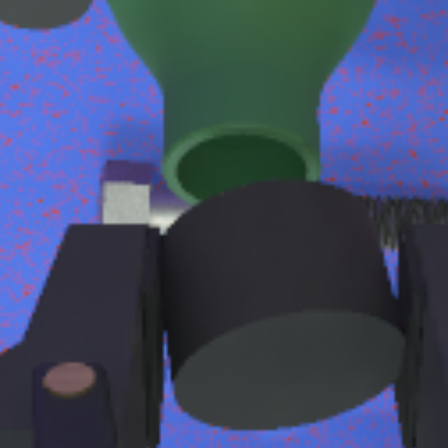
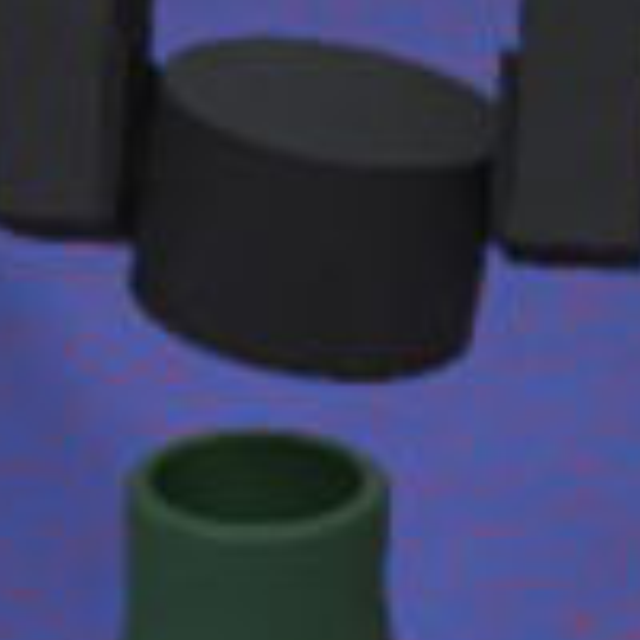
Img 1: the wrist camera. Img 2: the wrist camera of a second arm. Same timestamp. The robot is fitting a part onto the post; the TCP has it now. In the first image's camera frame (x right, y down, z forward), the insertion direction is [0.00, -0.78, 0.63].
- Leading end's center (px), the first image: (265, 244)
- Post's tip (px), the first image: (241, 173)
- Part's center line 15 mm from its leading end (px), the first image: (288, 356)
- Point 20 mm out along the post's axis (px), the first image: (241, 313)
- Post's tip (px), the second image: (256, 479)
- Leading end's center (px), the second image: (299, 310)
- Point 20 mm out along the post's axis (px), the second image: (256, 234)
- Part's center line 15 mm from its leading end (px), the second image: (331, 126)
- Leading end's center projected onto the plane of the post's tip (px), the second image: (298, 463)
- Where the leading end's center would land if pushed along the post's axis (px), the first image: (264, 157)
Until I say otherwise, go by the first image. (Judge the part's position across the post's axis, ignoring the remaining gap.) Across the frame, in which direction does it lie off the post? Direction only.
right
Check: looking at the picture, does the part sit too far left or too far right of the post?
Too far right
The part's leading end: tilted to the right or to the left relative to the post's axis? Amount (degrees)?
Left, 9.2°
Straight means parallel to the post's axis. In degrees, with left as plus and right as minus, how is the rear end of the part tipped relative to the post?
-9.2°
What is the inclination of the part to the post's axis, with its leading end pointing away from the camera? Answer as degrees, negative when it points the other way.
+1.0
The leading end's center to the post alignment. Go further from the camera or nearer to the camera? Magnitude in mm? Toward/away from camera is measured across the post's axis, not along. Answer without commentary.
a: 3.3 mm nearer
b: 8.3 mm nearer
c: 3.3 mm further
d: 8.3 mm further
c
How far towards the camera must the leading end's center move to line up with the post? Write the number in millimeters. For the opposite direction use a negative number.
-3.3
